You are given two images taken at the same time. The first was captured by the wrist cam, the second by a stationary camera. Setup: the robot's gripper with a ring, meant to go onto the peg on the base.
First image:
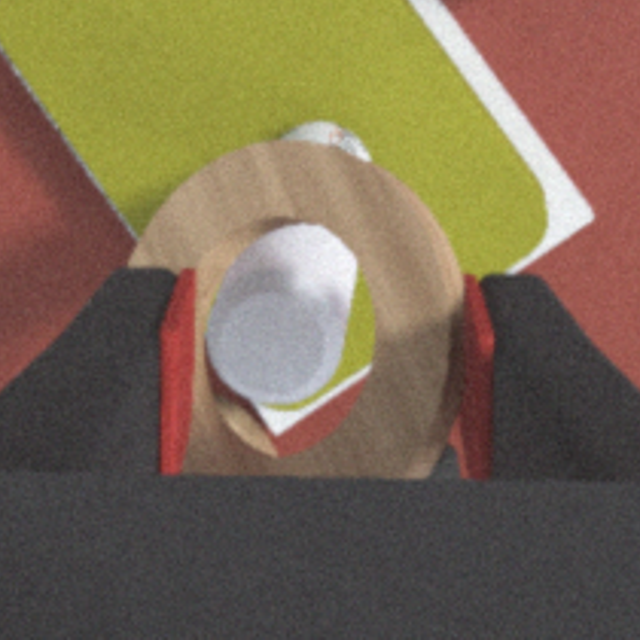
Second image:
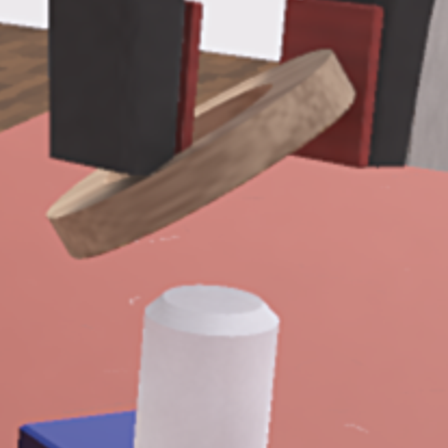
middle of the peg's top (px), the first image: [272, 344]
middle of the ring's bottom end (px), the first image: [298, 338]
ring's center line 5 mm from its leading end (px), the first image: [274, 333]
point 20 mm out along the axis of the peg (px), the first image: [245, 441]
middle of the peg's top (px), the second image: [213, 299]
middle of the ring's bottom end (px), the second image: [212, 176]
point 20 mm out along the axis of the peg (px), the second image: [229, 114]
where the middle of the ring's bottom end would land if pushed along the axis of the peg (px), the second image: [202, 280]
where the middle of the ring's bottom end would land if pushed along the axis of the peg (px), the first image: [310, 288]
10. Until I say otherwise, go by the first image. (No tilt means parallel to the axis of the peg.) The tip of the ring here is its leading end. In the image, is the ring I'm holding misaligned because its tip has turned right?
Yes
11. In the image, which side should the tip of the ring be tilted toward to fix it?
Left
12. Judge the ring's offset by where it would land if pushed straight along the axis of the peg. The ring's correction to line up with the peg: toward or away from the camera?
Away
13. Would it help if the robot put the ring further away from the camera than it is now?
Yes
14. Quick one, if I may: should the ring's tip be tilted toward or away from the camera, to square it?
Toward
